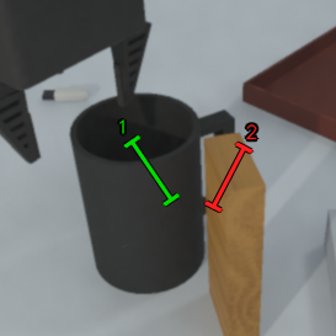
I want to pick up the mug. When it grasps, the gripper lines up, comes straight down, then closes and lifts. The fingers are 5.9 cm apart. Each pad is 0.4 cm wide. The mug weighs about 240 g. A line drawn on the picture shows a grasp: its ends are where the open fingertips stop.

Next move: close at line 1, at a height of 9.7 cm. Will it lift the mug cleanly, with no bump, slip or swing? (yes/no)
yes
